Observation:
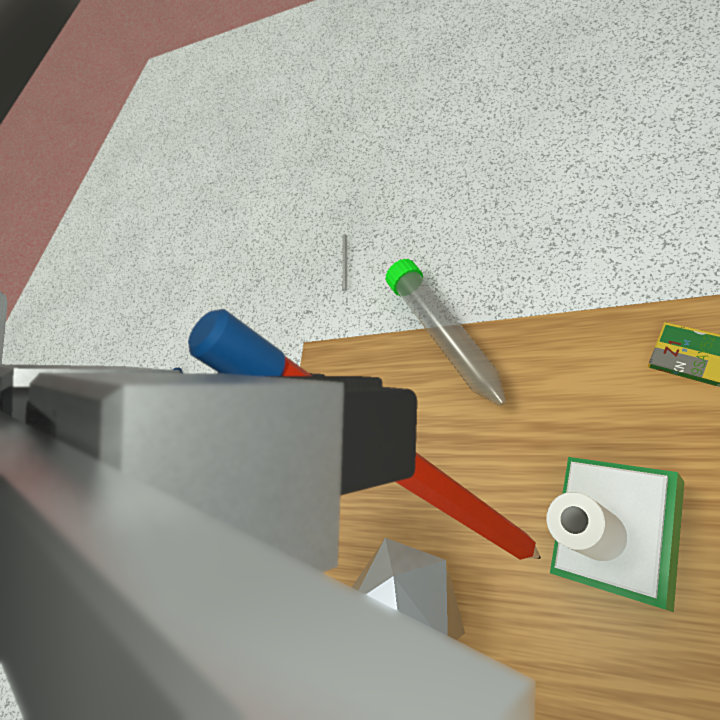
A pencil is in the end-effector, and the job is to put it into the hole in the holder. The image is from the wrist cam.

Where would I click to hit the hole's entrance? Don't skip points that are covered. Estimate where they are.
[574, 519]
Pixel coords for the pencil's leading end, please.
[539, 557]
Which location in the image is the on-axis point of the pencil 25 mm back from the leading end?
[508, 536]
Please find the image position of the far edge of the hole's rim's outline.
[561, 514]
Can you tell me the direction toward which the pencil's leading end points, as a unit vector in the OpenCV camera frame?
[0.59, 0.50, 0.63]
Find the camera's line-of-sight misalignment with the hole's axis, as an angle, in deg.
19.1
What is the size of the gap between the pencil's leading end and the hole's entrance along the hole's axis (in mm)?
21.1
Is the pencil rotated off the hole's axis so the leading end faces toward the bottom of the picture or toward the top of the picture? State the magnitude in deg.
5.7 deg down
